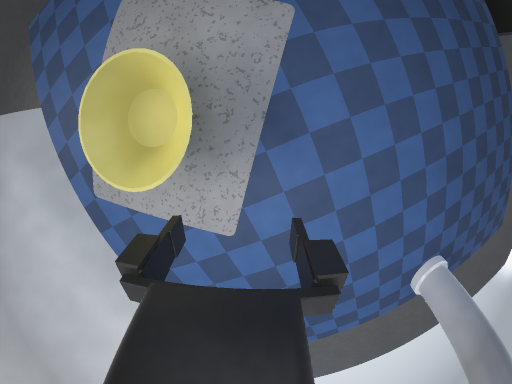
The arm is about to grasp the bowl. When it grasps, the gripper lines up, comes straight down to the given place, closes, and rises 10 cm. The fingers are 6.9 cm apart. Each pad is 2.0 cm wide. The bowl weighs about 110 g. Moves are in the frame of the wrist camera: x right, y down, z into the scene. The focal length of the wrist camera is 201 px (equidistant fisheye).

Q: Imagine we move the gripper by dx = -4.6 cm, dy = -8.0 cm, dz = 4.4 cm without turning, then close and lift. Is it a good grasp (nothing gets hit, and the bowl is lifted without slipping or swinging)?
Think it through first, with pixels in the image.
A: Open fingertips: (157, 132) and (228, 128)
Their height above the table: 2.2 cm
Way in: clear.
The fingers overlap it by 3.0 cm from their tips.
Width at the pads: 2.5 cm
Once gripped, the pads press on it about 25° from head-on.
Weight: about 110 g
Center of mass: (141, 119), 5.2 cm horizontally from the middle of where it's gripped
That's more twist than the pads can resist.
Answer: No.

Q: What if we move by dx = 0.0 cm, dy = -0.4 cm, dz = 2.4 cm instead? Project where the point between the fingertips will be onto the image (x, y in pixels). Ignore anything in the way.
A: (238, 219)

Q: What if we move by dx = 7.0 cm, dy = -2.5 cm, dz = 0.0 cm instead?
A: (342, 190)
